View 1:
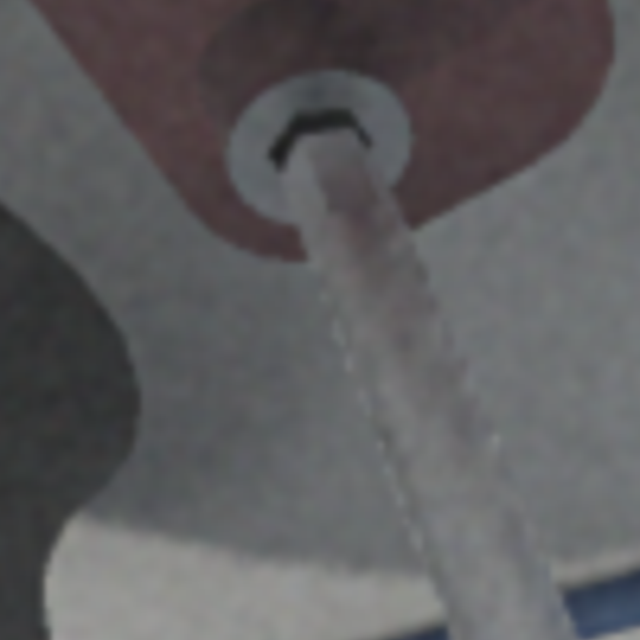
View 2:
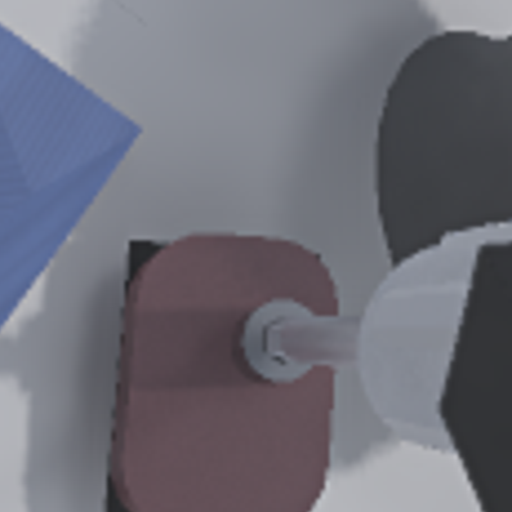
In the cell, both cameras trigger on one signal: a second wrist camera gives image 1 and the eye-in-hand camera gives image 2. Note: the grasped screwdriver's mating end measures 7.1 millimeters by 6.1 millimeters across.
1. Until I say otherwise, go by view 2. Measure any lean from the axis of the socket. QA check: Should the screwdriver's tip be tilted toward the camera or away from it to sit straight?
The tip should be tilted 3° toward the camera.

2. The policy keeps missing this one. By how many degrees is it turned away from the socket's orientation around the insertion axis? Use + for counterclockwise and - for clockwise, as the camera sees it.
7°

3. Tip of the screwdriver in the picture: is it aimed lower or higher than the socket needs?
higher
